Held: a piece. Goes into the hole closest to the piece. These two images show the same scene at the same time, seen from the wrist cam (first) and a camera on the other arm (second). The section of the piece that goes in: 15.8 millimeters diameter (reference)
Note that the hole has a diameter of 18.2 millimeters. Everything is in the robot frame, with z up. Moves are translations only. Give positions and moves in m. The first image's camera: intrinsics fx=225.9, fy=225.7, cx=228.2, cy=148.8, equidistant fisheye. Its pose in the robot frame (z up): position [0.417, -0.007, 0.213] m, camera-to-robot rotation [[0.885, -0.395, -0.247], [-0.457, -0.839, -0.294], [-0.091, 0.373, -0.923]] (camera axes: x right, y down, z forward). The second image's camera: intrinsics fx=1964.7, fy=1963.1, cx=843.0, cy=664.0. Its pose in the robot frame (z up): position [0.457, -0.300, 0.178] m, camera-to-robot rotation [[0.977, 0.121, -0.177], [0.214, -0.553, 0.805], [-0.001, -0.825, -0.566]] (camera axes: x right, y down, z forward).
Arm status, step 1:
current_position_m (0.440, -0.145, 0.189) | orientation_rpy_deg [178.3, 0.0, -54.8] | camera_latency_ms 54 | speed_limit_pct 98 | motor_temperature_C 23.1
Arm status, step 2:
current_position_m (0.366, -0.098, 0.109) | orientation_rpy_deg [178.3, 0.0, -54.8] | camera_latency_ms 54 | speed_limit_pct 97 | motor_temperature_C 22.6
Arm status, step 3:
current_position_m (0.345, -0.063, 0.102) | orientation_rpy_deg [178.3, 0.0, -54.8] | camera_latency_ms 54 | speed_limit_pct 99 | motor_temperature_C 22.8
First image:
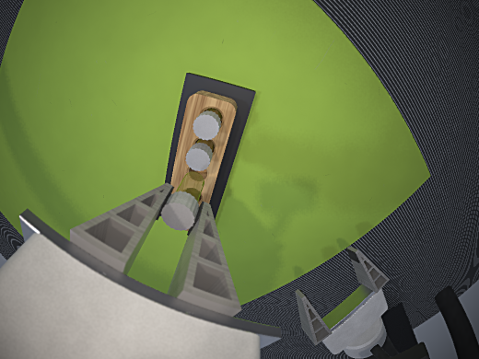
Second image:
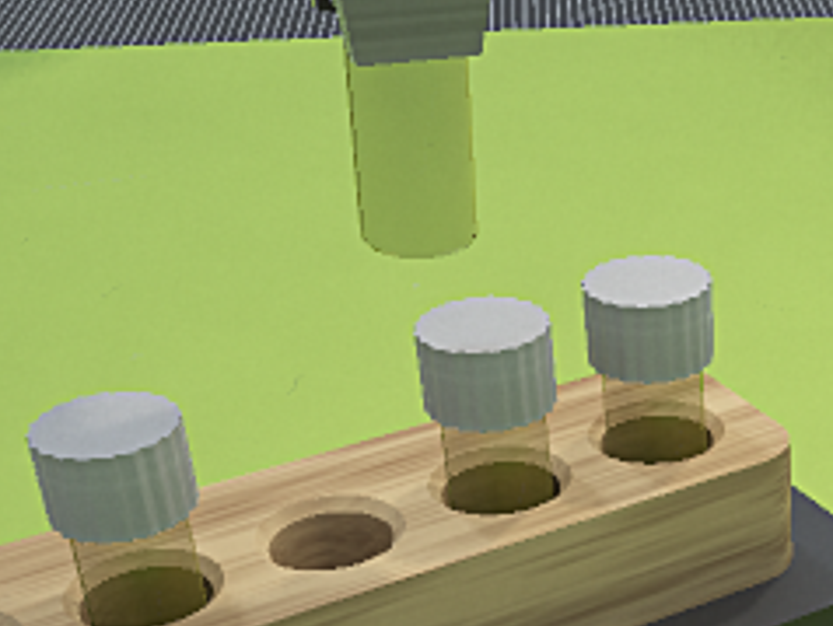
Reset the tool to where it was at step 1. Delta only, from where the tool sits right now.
(0.095, -0.082, 0.087)
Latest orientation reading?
[178.3, 0.0, -54.8]
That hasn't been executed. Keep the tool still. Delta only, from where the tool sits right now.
(0.000, 0.000, 0.000)
